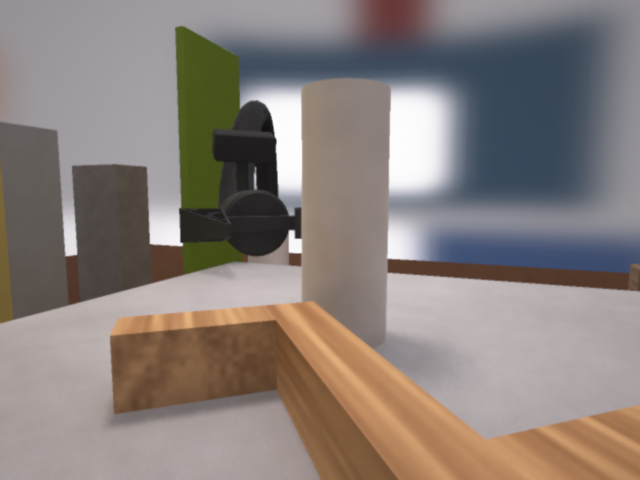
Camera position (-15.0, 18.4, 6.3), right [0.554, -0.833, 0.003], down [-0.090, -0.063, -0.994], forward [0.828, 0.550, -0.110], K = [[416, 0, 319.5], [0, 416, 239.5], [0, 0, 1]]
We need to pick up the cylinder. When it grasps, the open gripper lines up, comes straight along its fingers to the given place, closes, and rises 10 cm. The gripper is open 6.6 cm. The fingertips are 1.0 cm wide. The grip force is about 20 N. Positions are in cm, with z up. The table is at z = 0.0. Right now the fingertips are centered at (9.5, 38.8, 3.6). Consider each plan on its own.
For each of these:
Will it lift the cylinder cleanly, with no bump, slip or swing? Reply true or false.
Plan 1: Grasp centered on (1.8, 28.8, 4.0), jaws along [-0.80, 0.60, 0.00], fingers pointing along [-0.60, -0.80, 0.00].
false
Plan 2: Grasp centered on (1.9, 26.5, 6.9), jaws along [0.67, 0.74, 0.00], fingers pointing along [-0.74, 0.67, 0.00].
false
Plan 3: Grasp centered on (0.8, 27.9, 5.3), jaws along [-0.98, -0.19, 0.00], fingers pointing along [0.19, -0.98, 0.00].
true
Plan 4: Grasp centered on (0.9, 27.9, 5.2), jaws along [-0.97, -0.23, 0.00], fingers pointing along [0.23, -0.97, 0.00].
true
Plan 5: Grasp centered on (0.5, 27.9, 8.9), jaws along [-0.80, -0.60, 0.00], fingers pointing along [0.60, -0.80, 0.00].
true
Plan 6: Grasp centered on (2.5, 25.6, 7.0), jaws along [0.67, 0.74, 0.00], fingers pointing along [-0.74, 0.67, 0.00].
false
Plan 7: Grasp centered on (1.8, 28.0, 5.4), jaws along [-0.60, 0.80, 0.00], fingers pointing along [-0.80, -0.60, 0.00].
false
